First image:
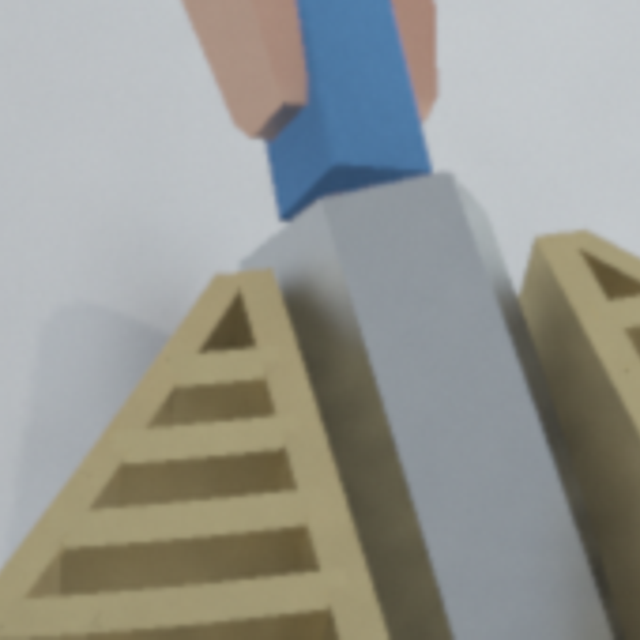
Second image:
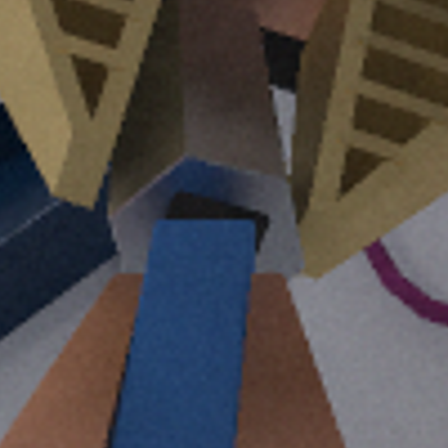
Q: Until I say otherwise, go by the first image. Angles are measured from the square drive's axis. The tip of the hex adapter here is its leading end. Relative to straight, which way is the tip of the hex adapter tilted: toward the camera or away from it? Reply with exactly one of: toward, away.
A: toward
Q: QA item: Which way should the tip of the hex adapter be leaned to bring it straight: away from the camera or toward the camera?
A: The tip should be leaned 3° away from the camera.
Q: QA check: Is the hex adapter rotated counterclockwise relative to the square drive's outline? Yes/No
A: Yes
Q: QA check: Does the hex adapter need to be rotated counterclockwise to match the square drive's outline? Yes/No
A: No
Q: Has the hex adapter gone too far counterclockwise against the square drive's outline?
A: Yes
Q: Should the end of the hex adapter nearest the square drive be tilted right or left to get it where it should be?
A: right
